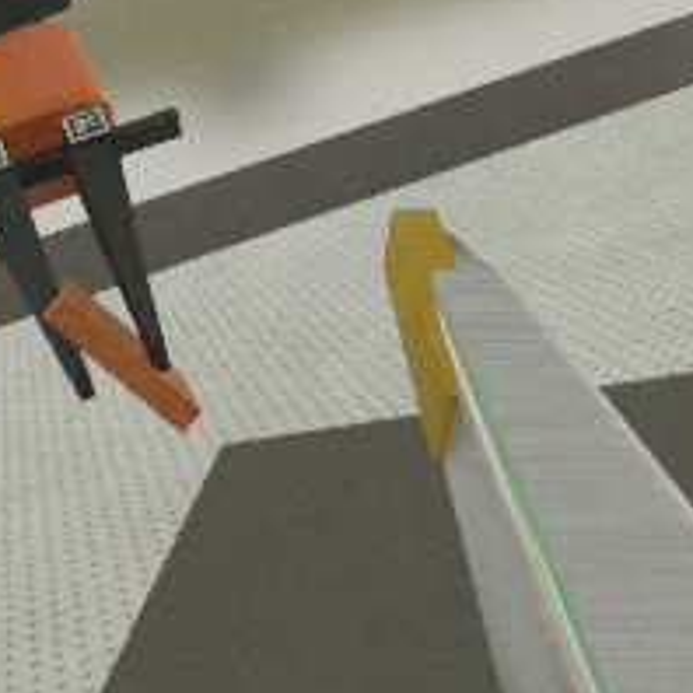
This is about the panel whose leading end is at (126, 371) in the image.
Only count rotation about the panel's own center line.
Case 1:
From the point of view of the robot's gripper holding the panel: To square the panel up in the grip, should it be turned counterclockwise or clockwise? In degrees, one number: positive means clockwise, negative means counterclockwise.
-30

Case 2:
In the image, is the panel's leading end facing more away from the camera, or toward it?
toward

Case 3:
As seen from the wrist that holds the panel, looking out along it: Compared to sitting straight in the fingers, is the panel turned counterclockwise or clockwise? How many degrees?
30 degrees clockwise
